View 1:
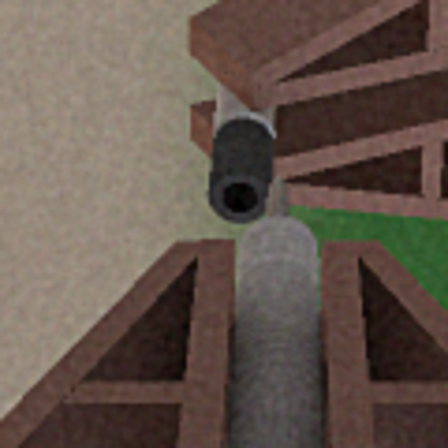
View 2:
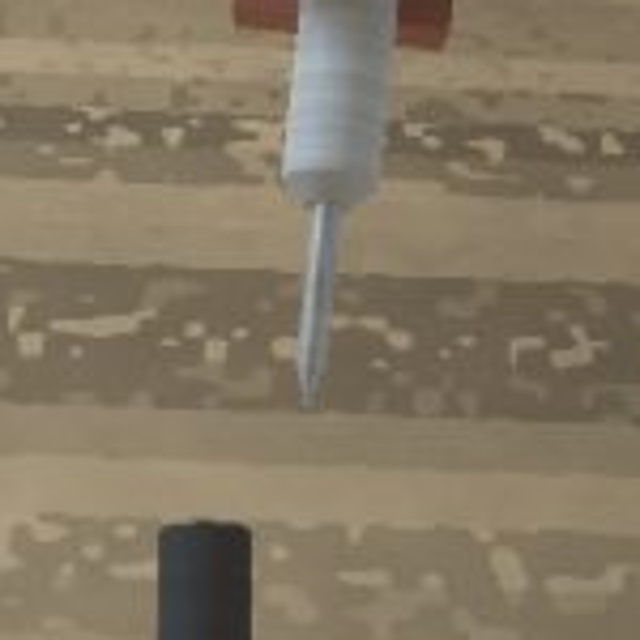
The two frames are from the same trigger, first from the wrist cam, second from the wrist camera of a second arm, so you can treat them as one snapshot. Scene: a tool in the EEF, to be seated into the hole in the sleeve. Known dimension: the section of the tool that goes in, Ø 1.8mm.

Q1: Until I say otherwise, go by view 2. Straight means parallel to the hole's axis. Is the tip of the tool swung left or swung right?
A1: It's swung left.
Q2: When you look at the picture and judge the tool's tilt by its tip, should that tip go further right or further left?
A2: The tip should go further right.
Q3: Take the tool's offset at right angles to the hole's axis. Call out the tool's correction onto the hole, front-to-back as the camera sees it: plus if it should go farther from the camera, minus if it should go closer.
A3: +3.3 mm
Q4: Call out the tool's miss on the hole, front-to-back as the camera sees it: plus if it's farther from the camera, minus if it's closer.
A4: -3.3 mm
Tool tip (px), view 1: [279, 177]
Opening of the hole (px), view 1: [240, 197]
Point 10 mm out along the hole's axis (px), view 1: [236, 258]
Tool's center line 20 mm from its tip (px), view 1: [277, 286]
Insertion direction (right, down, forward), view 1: [-0.03, -0.39, 0.92]
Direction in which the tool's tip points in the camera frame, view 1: [-0.04, -0.29, 0.96]
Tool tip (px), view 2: [306, 406]
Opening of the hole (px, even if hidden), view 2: [205, 526]
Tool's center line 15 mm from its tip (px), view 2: [331, 171]
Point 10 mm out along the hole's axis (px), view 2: [207, 367]
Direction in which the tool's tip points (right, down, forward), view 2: [-0.10, 0.98, -0.19]
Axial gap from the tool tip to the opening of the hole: 6.9 mm
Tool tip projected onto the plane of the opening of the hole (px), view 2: [306, 520]
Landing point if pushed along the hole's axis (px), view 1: [279, 138]
